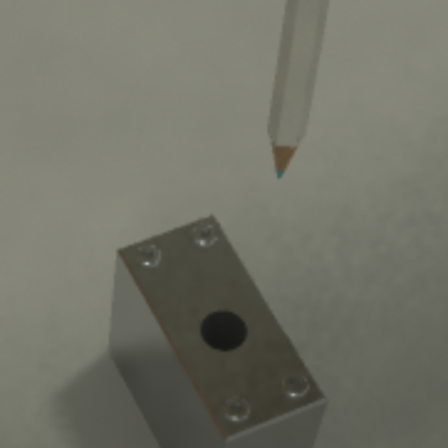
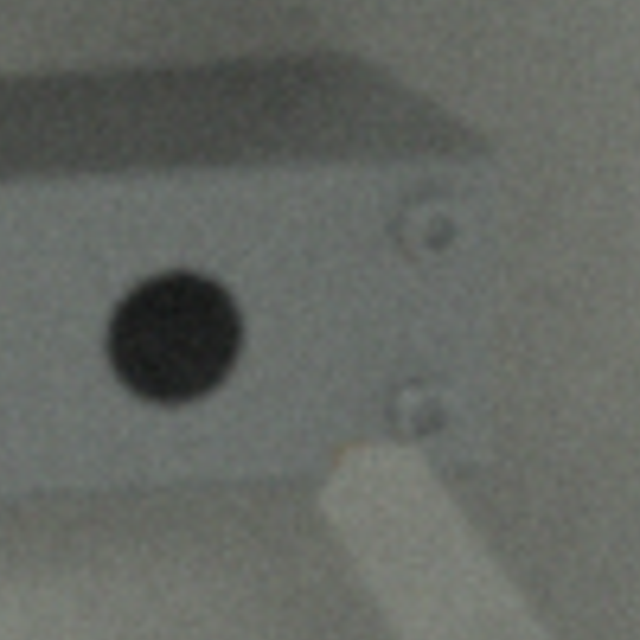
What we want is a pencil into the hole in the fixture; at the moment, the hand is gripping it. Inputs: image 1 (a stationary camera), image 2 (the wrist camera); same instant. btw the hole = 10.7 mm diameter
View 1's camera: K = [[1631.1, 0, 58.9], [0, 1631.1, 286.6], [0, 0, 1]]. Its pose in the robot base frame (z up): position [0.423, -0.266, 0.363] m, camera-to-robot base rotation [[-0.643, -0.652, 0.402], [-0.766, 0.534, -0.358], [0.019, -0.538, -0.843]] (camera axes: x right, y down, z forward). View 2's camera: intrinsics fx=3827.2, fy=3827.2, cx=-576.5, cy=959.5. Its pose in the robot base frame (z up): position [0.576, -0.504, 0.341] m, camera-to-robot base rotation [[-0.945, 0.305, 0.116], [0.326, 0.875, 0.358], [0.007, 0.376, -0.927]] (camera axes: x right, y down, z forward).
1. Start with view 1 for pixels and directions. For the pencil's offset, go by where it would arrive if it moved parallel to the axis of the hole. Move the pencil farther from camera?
No

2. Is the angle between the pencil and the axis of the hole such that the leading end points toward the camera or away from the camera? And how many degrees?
Toward, 3.4°

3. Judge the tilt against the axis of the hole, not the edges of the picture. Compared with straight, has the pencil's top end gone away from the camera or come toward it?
Away

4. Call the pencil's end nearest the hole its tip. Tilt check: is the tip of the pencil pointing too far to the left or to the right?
right

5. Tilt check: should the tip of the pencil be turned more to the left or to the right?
left

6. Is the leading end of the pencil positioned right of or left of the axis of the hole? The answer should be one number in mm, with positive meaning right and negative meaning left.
5

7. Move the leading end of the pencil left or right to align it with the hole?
Left
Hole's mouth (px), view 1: (223, 330)
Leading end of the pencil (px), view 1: (279, 177)
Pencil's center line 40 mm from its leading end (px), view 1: (302, 32)
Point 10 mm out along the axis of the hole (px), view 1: (228, 307)
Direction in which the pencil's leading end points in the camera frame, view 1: [0.00, 0.59, 0.81]
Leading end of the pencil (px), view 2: (344, 444)
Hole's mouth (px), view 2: (174, 338)
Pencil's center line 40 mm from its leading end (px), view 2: (462, 628)
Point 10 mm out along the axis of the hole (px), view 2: (199, 368)
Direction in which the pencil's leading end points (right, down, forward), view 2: [0.06, -0.37, 0.93]
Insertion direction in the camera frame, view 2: [-0.01, -0.38, 0.93]
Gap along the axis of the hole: 55 mm
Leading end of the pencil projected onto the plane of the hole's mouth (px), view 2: (179, 264)
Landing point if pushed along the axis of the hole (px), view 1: (246, 322)
